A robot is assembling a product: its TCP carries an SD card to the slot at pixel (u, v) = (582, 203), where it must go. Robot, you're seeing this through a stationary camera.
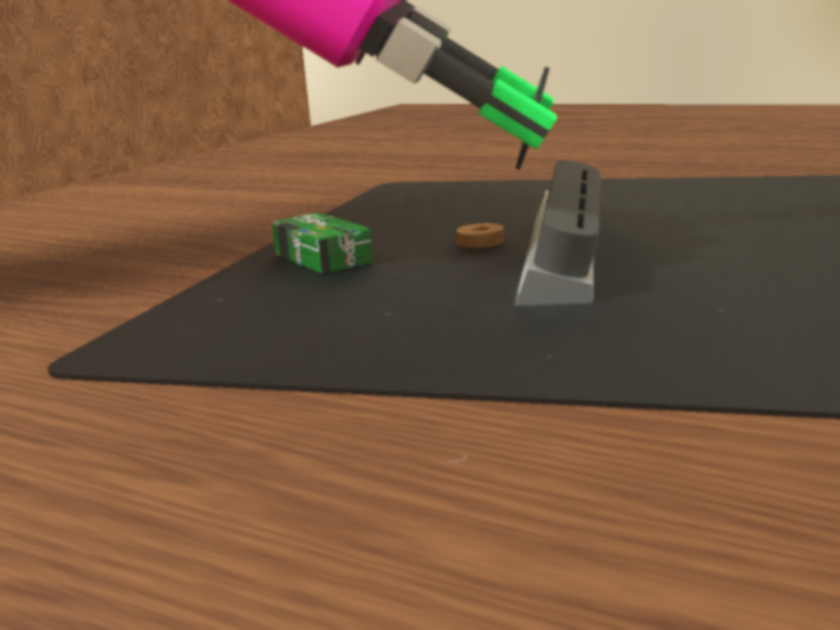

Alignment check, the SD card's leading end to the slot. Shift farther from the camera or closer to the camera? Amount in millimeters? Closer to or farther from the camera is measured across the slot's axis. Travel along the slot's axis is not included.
Hard to tell from this view: probably between 2 mm closer and 8 mm farther. I'd look again from closer, or from another side.
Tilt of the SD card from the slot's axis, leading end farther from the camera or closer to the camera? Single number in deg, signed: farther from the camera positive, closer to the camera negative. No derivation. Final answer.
-32
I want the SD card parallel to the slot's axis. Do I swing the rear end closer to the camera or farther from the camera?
Closer
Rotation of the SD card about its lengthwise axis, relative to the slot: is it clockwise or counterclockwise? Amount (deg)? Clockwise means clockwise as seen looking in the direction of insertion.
3° counterclockwise
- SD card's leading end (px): (521,158)
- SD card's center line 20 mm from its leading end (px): (534,109)
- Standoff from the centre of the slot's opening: 12 mm
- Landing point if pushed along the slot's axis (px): (514,190)
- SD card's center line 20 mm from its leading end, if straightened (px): (534,104)
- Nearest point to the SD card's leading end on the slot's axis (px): (590,172)
